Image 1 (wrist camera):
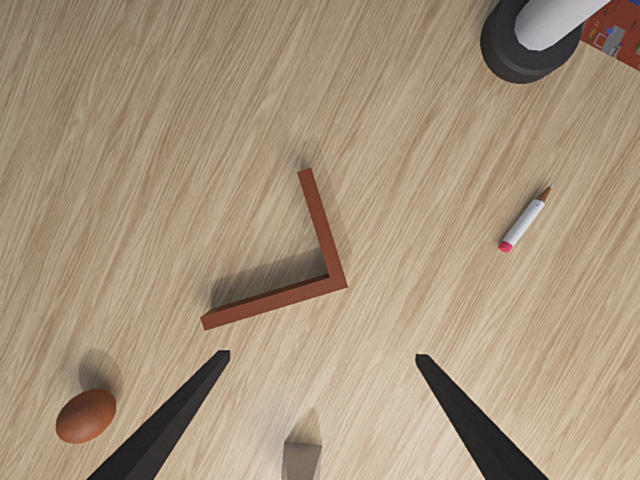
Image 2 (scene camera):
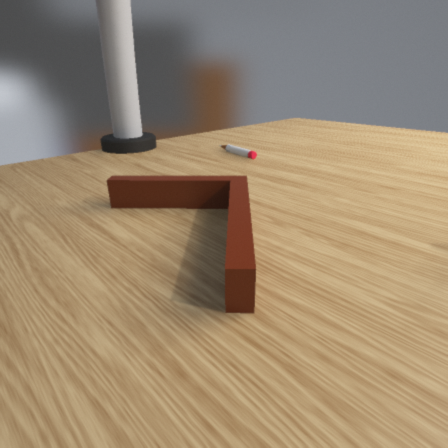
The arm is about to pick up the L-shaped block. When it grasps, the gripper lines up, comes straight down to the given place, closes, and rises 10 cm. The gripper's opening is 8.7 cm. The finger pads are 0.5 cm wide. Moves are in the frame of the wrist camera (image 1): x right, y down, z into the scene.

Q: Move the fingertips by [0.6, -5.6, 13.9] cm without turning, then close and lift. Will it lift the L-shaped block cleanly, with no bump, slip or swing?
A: No

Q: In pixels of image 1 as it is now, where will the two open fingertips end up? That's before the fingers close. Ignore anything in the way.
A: [283, 238] and [371, 239]
